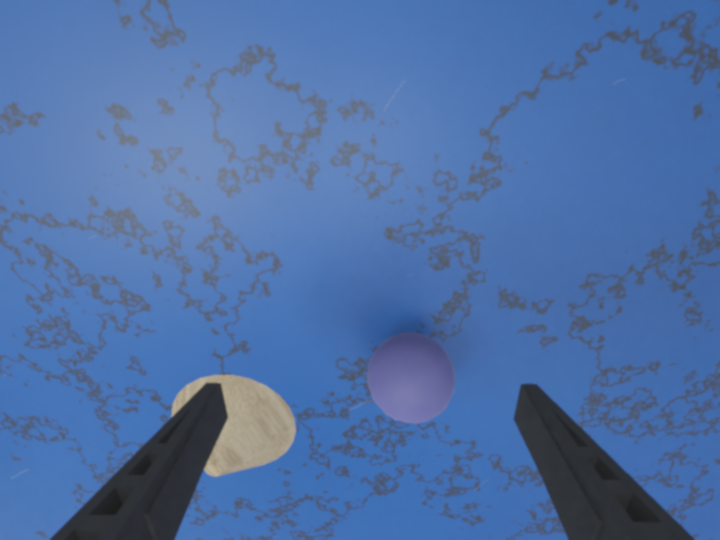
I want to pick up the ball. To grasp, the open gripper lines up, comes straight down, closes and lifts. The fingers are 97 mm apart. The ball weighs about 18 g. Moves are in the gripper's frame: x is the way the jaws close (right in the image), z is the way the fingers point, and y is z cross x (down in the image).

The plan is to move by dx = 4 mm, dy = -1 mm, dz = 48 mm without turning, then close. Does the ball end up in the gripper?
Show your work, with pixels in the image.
Open fingertips: [272, 321] and [485, 320]
Their height above the table: 9 mm
Way in: clear.
The fingers overlap it by 23 mm from their tips.
They only catch its edge, so the first finger pushes it aside.
Answer: No.
